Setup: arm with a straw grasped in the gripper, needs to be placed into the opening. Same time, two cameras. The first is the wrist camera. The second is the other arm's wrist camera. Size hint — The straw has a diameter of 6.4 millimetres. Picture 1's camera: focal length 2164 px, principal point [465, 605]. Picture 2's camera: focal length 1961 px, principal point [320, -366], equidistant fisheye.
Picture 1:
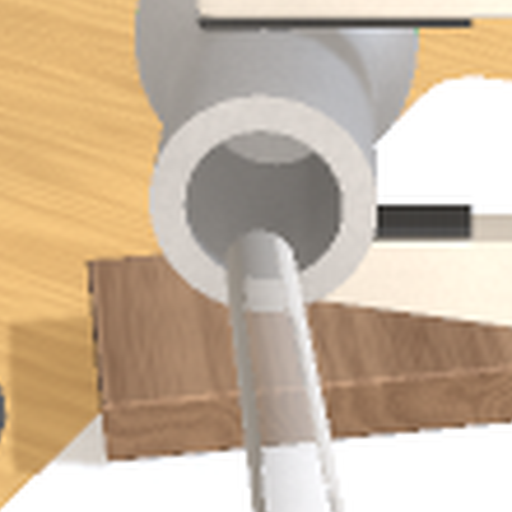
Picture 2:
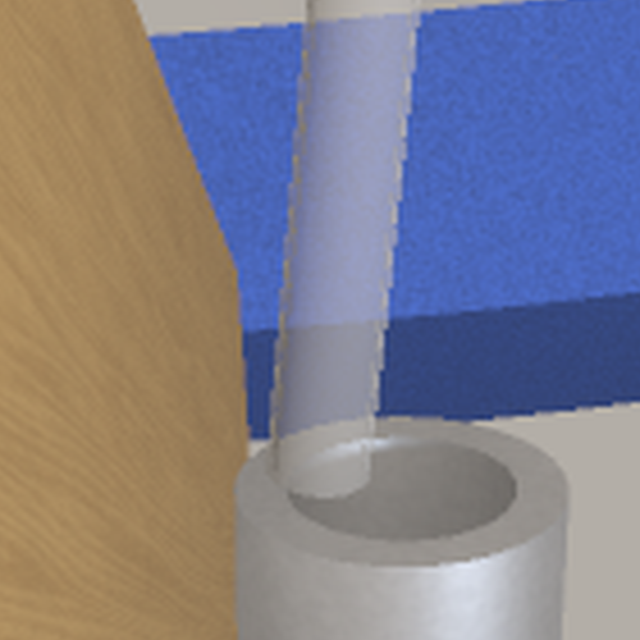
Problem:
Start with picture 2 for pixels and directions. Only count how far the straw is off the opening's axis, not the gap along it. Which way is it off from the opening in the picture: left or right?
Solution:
Left
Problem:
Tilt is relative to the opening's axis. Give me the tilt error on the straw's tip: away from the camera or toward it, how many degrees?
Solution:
Away from the camera, 5°
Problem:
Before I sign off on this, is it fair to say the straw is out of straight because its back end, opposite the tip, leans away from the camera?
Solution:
No
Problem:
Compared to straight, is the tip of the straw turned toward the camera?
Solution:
No
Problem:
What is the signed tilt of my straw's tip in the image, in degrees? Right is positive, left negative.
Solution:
-5°
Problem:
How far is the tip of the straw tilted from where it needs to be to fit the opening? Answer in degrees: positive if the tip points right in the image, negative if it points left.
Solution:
-5°
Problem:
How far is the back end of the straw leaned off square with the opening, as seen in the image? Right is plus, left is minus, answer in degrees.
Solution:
5°
